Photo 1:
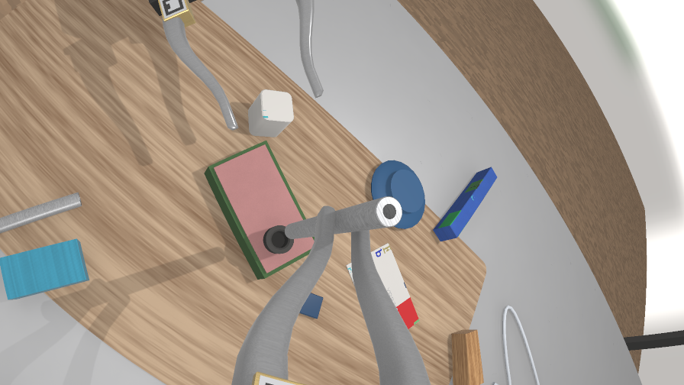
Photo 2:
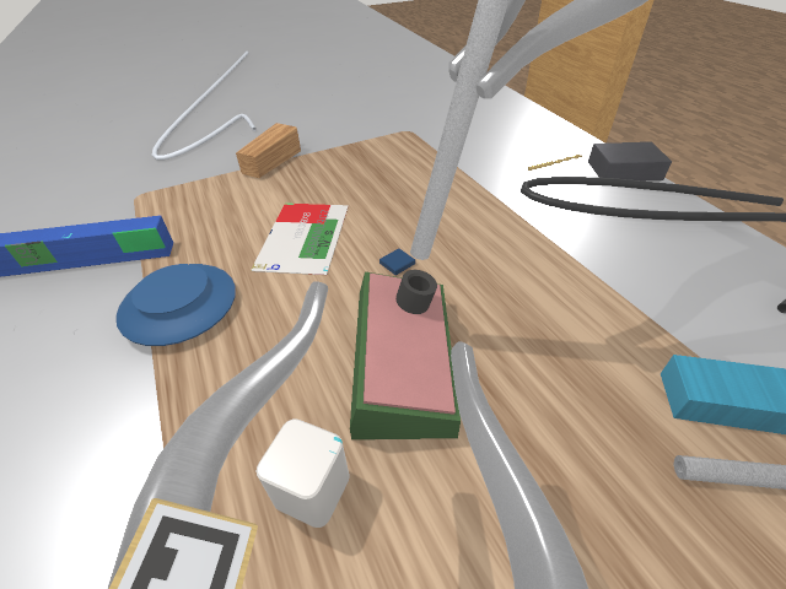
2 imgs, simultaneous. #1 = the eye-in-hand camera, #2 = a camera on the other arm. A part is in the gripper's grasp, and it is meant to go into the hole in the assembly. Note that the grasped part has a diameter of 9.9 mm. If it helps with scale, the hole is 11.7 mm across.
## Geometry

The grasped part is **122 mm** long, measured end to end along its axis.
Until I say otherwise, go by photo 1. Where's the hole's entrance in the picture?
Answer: (280, 239)

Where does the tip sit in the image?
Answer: (292, 231)

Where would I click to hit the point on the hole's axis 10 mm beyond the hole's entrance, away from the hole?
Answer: (282, 239)

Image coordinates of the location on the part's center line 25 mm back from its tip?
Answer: (303, 229)

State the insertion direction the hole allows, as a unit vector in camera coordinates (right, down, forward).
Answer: [-0.34, 0.16, 0.93]

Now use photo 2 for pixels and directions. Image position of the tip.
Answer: (419, 253)

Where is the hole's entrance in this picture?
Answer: (419, 281)

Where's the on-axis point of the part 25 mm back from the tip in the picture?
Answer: (432, 211)

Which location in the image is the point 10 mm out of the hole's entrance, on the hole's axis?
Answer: (425, 268)

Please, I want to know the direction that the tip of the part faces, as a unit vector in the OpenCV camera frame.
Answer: [-0.18, 0.73, 0.66]

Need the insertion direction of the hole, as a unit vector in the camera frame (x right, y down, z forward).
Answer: [-0.22, 0.70, 0.67]

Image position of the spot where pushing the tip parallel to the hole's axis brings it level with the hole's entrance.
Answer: (409, 282)

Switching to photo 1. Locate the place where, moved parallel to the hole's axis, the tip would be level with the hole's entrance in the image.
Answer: (286, 232)

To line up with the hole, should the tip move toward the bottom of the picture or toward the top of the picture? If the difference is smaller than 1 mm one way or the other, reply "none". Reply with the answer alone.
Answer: down

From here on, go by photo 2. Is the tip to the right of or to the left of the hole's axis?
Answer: left

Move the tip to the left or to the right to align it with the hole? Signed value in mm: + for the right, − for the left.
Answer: 5.1
